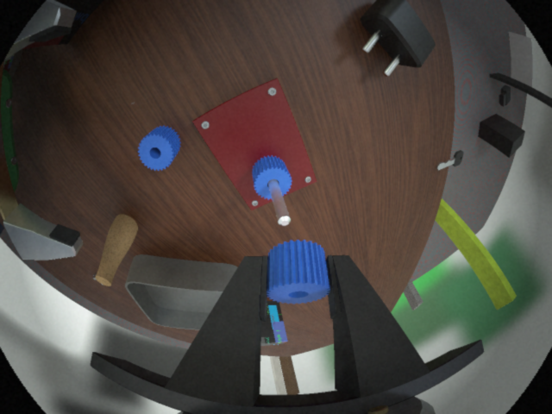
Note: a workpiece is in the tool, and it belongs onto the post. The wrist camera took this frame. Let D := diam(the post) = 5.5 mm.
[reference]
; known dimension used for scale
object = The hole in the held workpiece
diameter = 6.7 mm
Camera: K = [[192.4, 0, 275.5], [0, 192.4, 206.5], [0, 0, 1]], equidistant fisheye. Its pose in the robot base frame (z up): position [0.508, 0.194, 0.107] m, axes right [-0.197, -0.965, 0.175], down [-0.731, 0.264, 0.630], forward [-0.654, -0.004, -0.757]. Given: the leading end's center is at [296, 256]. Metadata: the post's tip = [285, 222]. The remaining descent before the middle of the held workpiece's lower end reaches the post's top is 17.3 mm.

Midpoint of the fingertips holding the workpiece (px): [297, 260]
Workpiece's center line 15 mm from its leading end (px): [298, 293]
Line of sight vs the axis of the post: 46°
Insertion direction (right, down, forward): [-0.18, -0.63, 0.76]
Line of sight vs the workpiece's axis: 59°
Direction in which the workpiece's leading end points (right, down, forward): [0.01, -0.69, 0.72]
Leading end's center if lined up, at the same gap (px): [294, 255]
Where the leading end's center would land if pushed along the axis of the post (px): [286, 224]
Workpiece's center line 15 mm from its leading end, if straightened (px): [307, 291]

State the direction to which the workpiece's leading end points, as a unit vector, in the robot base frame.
[0.03, -0.20, -0.98]

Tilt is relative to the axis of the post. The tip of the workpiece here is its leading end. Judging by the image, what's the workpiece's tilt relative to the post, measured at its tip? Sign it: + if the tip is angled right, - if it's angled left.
11°

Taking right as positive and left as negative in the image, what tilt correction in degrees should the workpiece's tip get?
-11°

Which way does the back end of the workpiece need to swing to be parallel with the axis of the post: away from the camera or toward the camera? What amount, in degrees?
Toward, 2°

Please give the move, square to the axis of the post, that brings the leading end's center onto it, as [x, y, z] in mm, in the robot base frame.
[1.0, 0.5, 0.0]

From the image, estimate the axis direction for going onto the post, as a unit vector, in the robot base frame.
[0.00, 0.00, -1.00]
